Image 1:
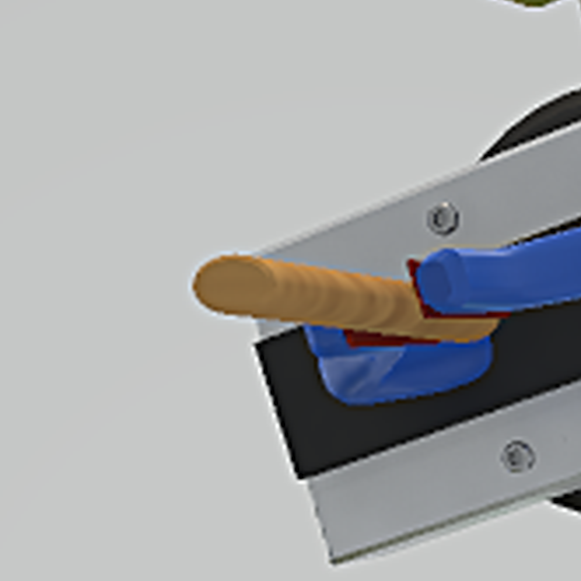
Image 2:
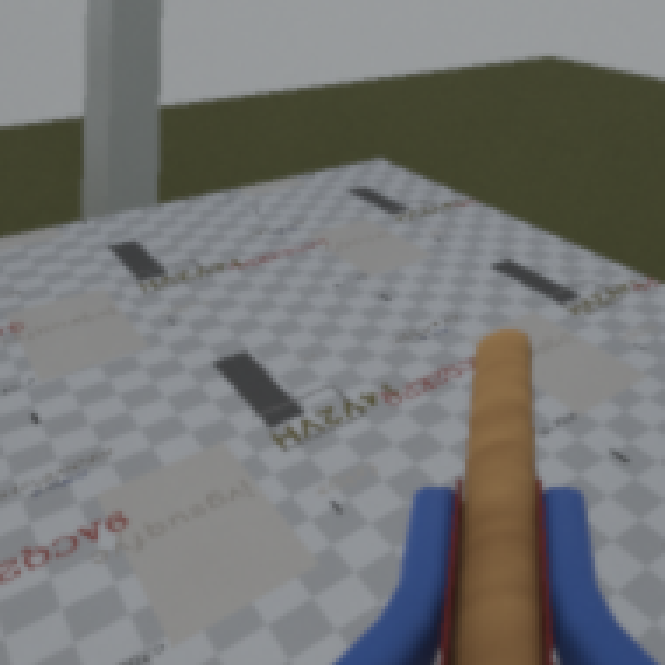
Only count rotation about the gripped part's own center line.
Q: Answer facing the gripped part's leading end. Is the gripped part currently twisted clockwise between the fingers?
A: yes

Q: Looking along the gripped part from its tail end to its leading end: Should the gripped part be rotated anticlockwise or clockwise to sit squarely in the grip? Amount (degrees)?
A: clockwise, 19°

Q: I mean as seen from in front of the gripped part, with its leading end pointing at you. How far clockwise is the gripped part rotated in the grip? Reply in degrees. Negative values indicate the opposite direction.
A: +19
